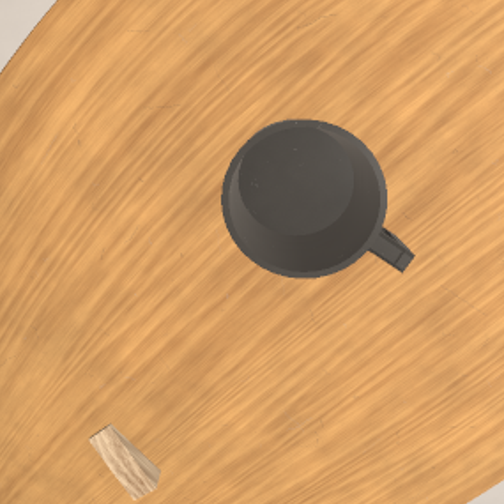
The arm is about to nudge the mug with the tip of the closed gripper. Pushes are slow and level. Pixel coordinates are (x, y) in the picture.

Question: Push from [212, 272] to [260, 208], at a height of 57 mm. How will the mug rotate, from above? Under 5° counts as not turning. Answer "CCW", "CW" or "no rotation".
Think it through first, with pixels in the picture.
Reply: In the picture, it goes mostly up.
The center of mass is at [308, 193]. Projected to the push's height, it's at [312, 200].
The push's line passes left of the center of mass.
Pushing up, left of the center of mass, turns it clockwise.
Answer: CW
